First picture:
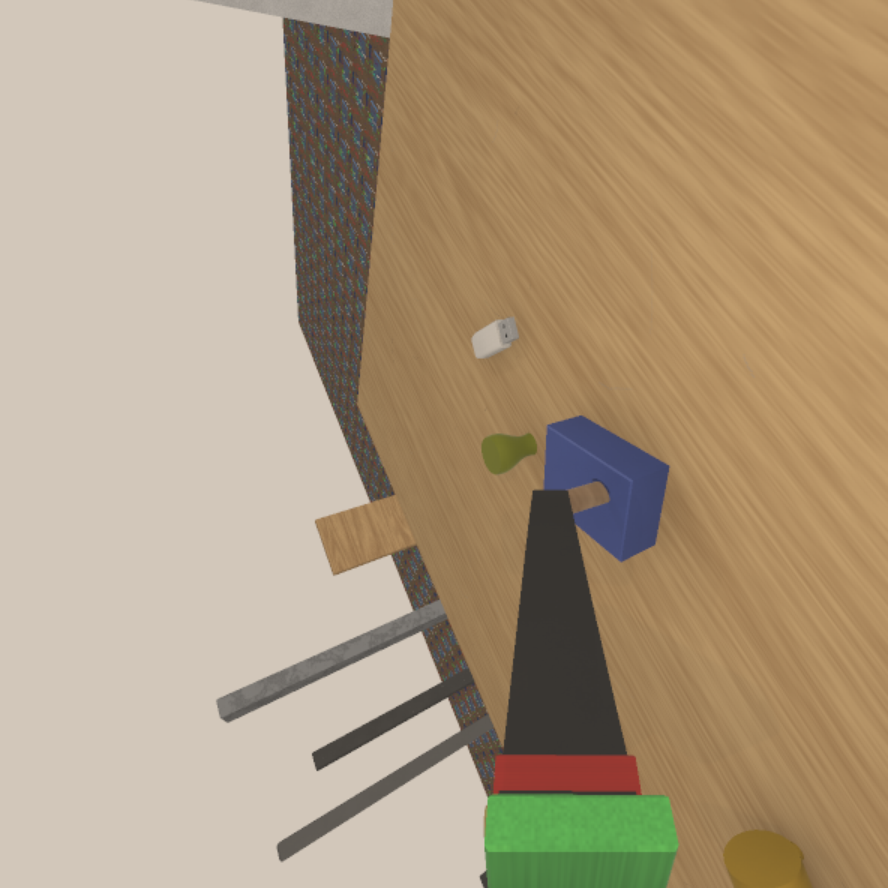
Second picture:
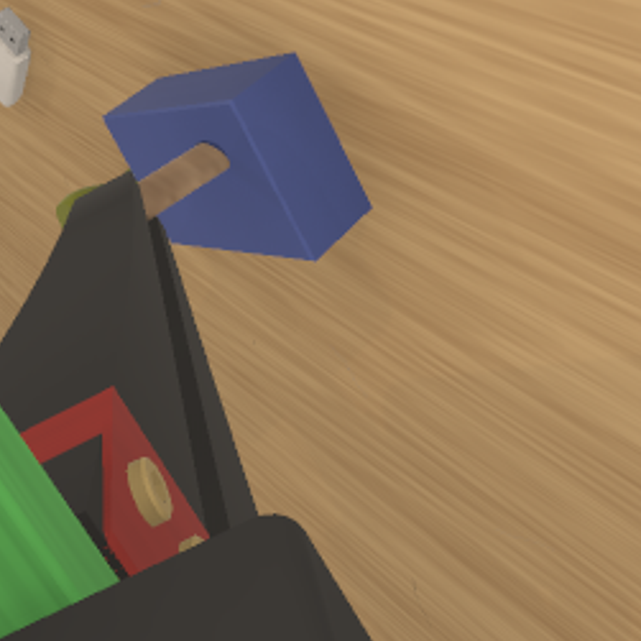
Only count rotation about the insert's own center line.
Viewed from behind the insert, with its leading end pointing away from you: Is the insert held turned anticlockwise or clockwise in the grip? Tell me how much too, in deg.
clockwise, 29°

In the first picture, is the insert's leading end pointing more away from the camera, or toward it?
away

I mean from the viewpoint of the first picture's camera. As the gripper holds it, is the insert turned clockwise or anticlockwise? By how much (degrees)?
clockwise, 29°

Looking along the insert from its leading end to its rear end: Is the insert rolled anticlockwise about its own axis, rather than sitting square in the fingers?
yes
